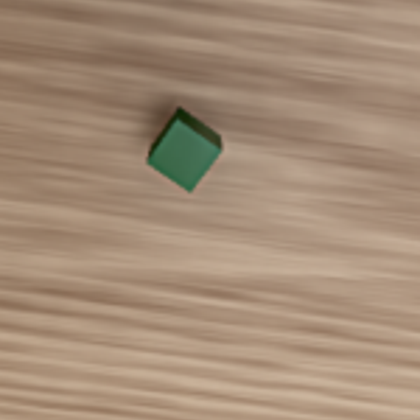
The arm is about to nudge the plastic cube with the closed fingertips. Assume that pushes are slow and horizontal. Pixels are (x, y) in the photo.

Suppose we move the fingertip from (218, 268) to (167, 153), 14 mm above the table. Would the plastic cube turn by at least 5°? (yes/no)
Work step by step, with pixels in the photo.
In the photo, it goes mostly up.
The center of mass is at (184, 149).
The push's line passes left of the center of mass.
Pushing up, left of the center of mass, turns it clockwise.
Answer: yes
